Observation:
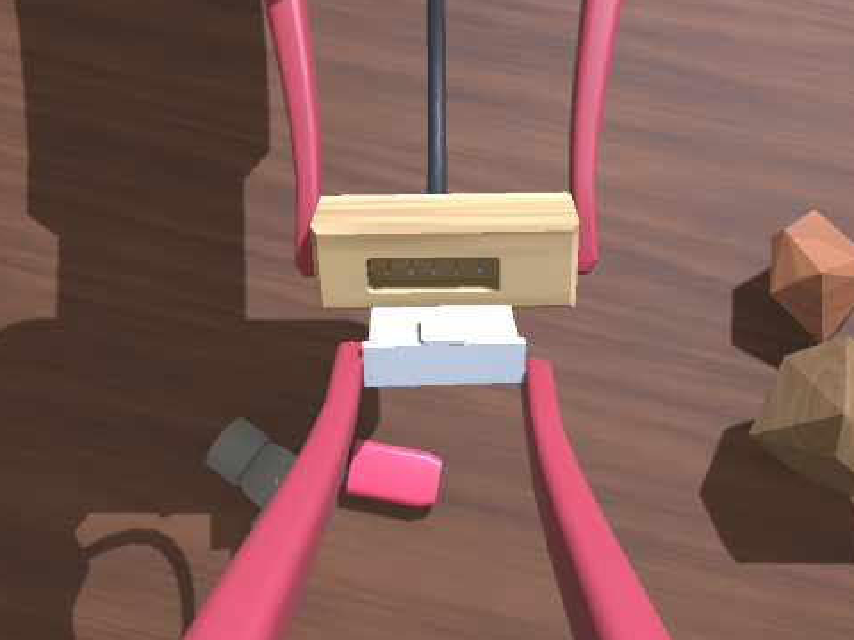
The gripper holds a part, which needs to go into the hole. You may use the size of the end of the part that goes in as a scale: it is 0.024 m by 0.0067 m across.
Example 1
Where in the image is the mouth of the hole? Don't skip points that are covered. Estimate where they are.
(433, 275)

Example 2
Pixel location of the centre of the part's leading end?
(440, 322)

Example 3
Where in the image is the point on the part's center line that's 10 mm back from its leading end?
(443, 350)

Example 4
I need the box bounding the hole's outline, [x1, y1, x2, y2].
[366, 257, 500, 293]

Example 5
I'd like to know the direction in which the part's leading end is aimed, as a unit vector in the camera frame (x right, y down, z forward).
[-0.02, -0.42, 0.91]

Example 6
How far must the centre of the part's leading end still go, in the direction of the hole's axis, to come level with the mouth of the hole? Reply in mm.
12.4 mm

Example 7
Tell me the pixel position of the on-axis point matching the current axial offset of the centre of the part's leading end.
(431, 307)

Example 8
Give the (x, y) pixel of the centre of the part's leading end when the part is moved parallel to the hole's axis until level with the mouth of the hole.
(441, 290)

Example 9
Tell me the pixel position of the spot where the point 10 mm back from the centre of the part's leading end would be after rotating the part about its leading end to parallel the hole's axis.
(439, 352)

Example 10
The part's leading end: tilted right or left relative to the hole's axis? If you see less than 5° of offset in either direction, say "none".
none

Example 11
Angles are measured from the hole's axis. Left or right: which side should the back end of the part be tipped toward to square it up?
Left

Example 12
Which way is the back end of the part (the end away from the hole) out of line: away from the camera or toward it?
Toward it

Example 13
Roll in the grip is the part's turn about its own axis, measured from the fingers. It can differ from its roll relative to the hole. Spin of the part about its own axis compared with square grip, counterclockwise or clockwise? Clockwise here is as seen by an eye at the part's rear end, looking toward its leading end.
Counterclockwise

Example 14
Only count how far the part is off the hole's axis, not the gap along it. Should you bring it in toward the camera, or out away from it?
In toward the camera

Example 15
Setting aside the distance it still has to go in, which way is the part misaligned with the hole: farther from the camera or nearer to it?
Farther
